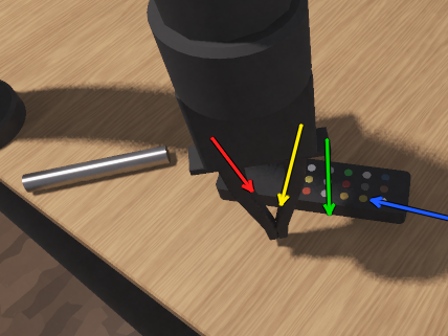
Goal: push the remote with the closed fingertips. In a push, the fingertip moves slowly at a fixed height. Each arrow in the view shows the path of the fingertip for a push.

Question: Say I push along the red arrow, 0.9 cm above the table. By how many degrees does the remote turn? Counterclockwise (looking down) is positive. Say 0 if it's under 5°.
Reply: 17

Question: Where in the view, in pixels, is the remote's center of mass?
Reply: (314, 185)

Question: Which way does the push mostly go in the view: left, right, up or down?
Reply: down

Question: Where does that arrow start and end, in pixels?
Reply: From (212, 138) to (251, 190)
